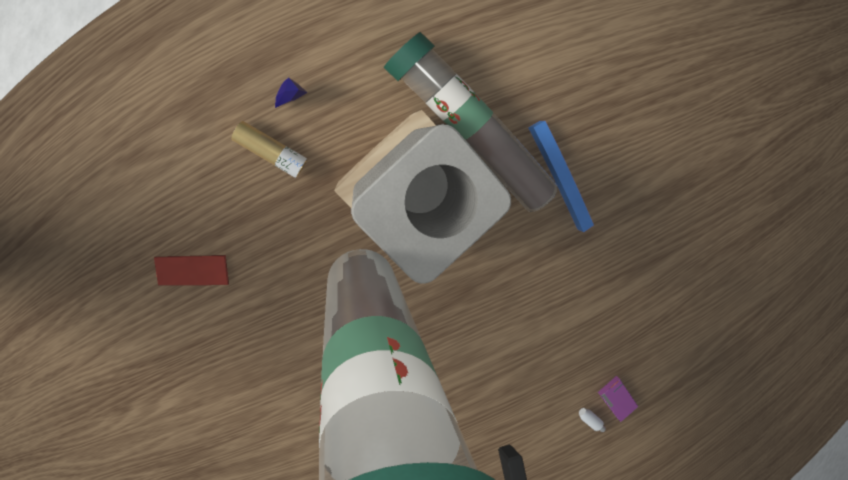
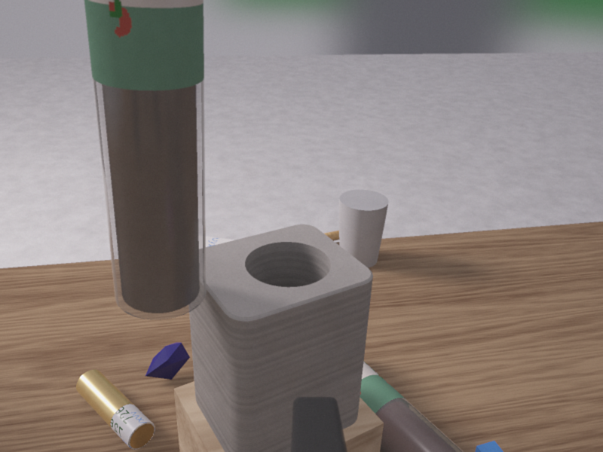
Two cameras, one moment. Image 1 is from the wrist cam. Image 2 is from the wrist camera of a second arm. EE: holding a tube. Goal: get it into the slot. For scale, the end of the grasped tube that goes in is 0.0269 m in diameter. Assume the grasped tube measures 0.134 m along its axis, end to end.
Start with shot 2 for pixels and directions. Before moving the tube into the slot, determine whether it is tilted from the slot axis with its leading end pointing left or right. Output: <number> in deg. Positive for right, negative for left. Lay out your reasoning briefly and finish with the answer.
Leading end at (161, 295)
50 mm back along its center line: (152, 139)
If it were straight, that would be at (145, 138)
The difference has a component of 7.2 px right
At about 3.89 px/mm, that's 7.2 / 3.89 = 1.9 mm
Its tail end leans asin(1.9 / 50) = 2° that way, so its leading end points left
Final answer: -2

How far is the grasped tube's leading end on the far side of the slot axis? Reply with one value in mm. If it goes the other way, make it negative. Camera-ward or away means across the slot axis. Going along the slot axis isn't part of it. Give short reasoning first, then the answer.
Shot 2: leading end at (161, 295), slot at (288, 263)
Shot 1: leading end at (361, 281), slot at (441, 201)
Let g be the gap along the axis, d the offset away from shot 2's camera, and s the offset to the right in shot 2
s ≈ -40.9 mm
In shot 2 it looks -10.7 mm out along the axis: 0.85 g + 0.52 d + 0.06 s = -10.7
In shot 1 it looks -6.8 mm out along the axis: 0.24 g - 0.8 d + 0.54 s = -6.8
Solving: g = 1.7 mm, d = -18.6 mm
Final answer: -18.6
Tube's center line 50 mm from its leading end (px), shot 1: (370, 335)
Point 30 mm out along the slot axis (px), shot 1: (459, 215)
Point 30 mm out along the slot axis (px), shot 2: (290, 183)
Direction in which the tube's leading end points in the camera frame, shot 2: [-0.07, 0.88, 0.47]
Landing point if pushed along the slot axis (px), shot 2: (162, 300)
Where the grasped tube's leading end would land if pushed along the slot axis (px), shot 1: (361, 279)
